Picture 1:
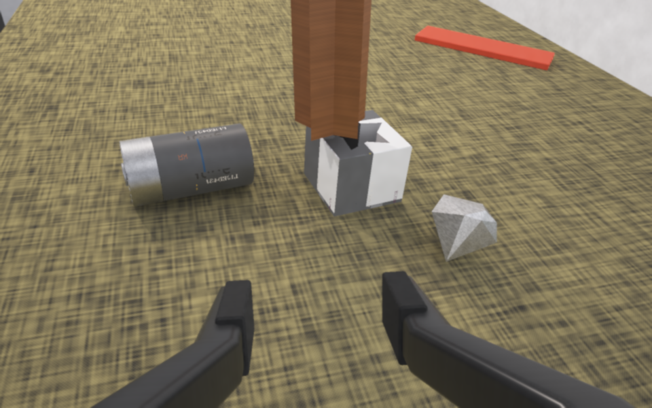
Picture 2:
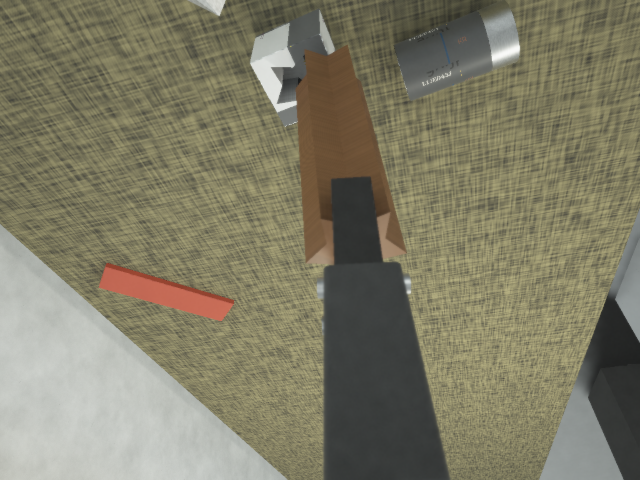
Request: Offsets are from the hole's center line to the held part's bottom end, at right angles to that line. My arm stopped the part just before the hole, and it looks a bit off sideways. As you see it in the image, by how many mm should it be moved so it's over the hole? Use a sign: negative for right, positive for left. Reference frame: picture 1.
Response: -13.6 mm
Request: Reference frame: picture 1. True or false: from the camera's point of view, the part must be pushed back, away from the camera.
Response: True
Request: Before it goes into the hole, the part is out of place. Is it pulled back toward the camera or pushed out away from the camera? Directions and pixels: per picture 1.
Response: Pulled back
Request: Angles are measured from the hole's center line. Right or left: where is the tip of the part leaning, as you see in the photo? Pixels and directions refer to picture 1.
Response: right
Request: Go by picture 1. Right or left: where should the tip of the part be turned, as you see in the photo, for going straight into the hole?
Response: left
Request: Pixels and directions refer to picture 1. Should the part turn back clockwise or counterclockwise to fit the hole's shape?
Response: counterclockwise
